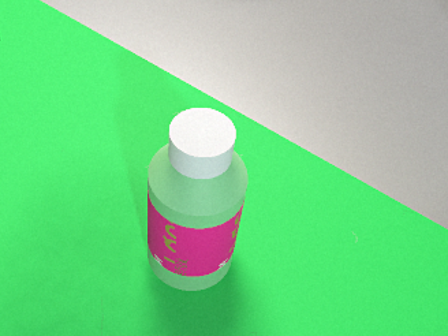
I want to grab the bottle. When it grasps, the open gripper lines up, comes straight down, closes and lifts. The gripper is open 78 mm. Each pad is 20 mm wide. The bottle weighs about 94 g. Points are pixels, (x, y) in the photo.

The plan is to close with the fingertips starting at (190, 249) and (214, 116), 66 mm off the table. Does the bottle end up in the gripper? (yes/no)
yes
